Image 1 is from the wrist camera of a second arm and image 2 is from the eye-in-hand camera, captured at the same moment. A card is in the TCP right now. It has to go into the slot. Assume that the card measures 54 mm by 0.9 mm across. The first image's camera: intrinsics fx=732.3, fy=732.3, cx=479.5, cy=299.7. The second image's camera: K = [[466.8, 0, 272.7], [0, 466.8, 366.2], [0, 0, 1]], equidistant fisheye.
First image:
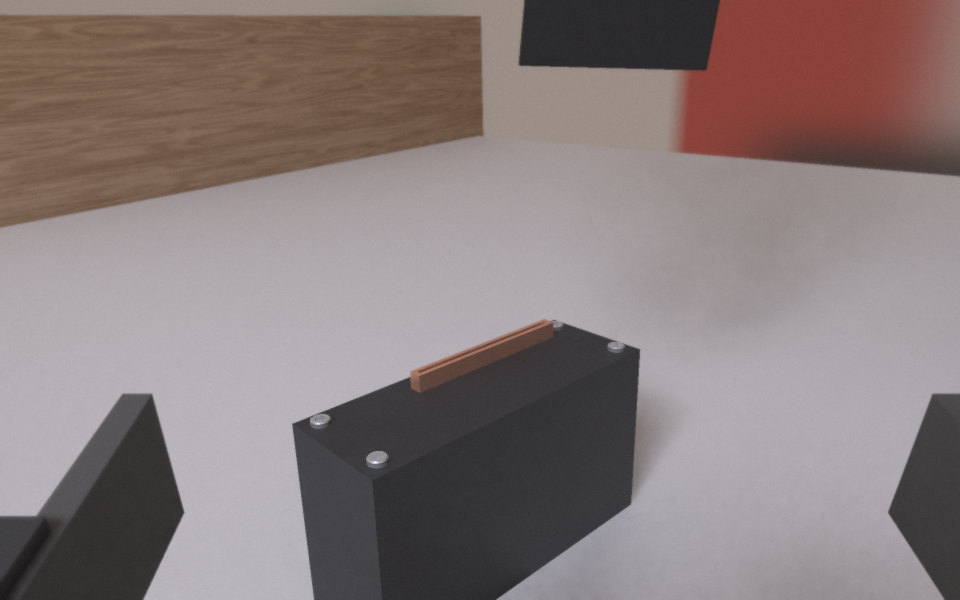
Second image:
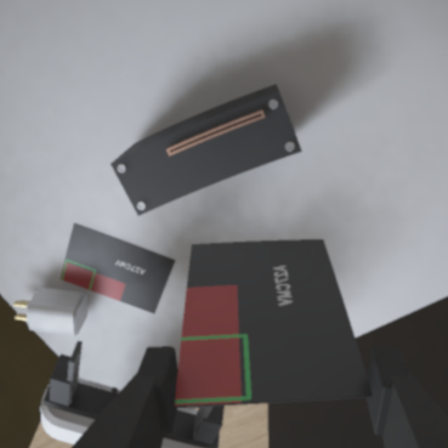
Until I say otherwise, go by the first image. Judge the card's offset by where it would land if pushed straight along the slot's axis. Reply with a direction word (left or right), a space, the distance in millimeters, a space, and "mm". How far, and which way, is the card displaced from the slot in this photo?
right 35.2 mm
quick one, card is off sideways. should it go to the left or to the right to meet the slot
to the left
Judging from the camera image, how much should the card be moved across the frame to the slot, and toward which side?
35.2 mm toward the left
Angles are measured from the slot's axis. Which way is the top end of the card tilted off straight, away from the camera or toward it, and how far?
Toward the camera, 4 degrees
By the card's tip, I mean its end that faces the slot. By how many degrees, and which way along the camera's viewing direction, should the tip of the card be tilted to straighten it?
4° toward the camera
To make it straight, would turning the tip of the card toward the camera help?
Yes
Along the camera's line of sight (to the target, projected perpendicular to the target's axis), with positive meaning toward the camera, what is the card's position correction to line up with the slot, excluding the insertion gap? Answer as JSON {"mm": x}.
{"mm": -16.5}
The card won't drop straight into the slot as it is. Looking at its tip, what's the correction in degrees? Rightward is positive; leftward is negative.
+6°
